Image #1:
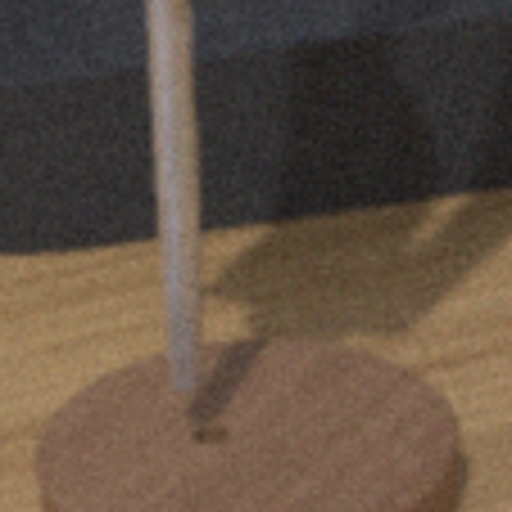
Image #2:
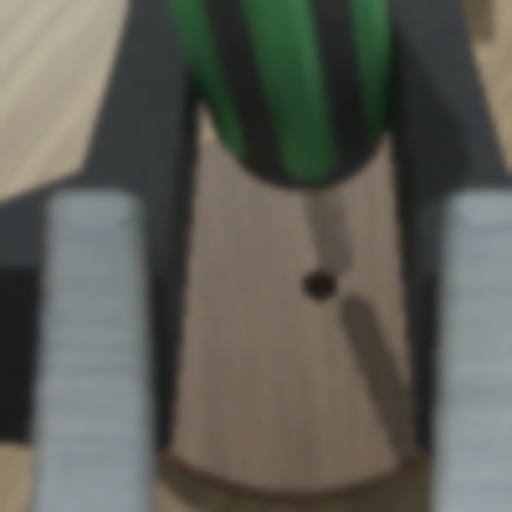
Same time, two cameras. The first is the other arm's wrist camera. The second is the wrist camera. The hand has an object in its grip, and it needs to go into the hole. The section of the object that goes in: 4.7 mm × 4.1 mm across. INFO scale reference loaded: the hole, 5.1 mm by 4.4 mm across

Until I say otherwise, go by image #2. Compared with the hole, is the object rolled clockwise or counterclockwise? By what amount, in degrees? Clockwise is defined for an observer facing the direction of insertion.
Hard to tell from this view: somewhere between 9 deg clockwise and 27 deg counterclockwise. I'd look again from closer, or from another side.

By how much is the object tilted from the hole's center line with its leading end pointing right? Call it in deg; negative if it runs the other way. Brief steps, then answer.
Leading end at (336, 261)
50 mm back along its center line: (309, 135)
If it were straight, that would be at (331, 132)
The difference has a component of 22.5 px left
At about 9.96 px/mm, that's 22.5 / 9.96 = 2.3 mm
Its back end leans asin(2.3 / 50) = 3° that way, so its leading end points right
Answer: 3

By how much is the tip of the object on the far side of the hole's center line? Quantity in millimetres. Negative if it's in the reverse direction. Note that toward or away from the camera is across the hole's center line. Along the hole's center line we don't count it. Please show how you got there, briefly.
Image #2: leading end at (336, 261), hole at (320, 285)
Image #1: leading end at (187, 385), hole at (211, 435)
Let g be the gap along the axis, d the offset away from image #2's camera, and s the offset to the right in image #2
s ≈ 2.1 mm
In image #2 it looks 3.0 mm out along the axis: 0.26 g + 0.97 d - 0.02 s = 3.0
In image #1 it looks 6.4 mm out along the axis: 0.86 g - 0.4 d + 0.31 s = 6.4
Solving: g = 7.2 mm, d = 1.2 mm
Answer: 1.2

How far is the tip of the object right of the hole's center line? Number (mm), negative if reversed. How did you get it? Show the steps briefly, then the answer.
Leading end at (336, 261), hole at (320, 285)
Gap along the axis ≈ 7.2 mm
Pushed straight in, it lands at (337, 275)
Its miss has a component of 17.1 px right
Scale that way ≈ 8.01 px/mm
Offset = 17.1 / 8.01 = 2.1 mm
Answer: 2.1
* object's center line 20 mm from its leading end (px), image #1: (180, 237)
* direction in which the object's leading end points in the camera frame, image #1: [0.09, 0.83, 0.55]
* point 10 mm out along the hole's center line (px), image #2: (319, 264)
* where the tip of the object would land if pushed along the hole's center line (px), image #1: (192, 435)
